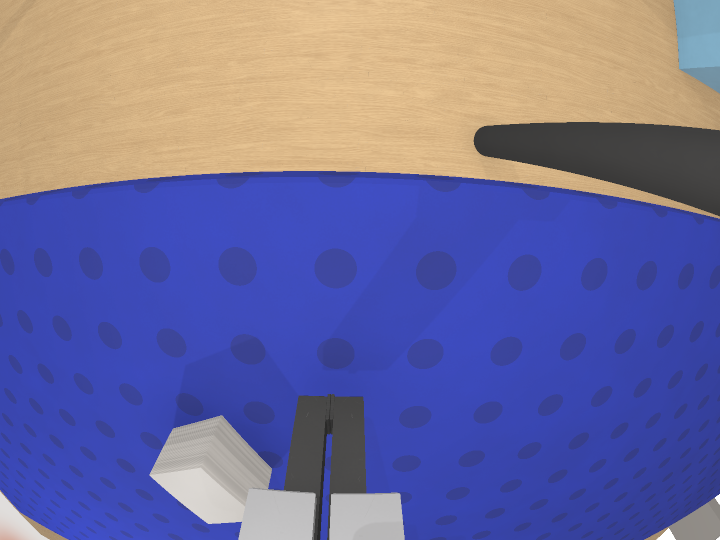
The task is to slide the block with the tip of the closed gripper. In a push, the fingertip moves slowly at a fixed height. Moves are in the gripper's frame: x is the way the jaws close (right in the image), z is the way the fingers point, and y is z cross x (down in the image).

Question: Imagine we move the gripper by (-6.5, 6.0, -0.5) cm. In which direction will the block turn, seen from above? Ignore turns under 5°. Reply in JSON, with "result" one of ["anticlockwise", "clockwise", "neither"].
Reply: {"result": "clockwise"}
